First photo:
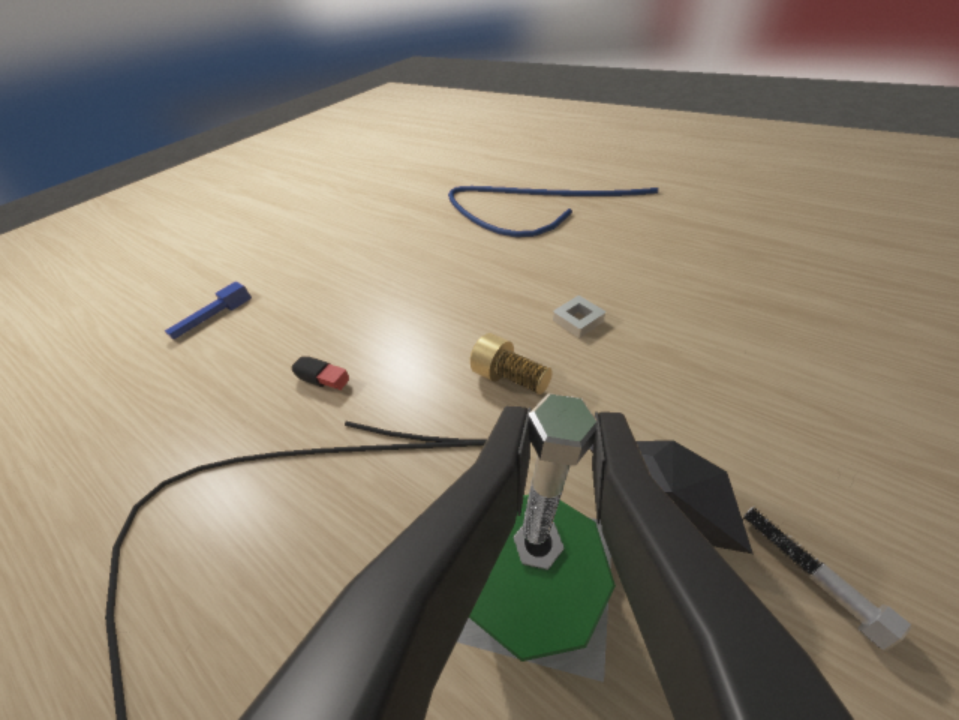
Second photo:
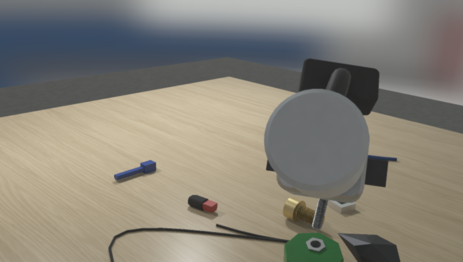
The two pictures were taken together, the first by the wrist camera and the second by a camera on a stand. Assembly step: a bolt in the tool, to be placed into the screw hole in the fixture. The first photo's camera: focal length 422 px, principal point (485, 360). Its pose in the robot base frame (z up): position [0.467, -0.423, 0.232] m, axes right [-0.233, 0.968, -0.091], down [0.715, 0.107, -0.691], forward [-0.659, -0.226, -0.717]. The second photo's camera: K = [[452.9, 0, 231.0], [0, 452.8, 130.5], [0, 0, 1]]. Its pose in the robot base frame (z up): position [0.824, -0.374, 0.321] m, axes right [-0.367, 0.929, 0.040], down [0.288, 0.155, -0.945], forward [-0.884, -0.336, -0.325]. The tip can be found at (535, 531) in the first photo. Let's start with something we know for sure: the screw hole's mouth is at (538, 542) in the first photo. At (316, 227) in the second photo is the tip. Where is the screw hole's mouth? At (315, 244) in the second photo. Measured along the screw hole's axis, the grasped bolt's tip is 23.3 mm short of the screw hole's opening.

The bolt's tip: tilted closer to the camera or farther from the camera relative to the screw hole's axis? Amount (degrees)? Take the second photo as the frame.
13° closer
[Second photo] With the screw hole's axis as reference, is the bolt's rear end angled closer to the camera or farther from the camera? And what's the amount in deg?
13° farther
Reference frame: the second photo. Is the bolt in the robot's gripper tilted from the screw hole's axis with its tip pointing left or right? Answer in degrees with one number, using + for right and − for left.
-8
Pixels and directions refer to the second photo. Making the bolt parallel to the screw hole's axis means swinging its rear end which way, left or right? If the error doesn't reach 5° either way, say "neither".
left
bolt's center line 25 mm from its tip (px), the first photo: (544, 498)
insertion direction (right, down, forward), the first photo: [0.14, 0.54, 0.83]
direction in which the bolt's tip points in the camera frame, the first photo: [-0.02, 0.71, 0.70]
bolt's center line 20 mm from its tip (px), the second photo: (320, 210)
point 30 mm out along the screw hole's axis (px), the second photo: (317, 222)
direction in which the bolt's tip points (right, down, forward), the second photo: [-0.16, 0.94, 0.31]
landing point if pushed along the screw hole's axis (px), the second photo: (315, 244)
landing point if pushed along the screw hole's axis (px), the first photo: (537, 542)
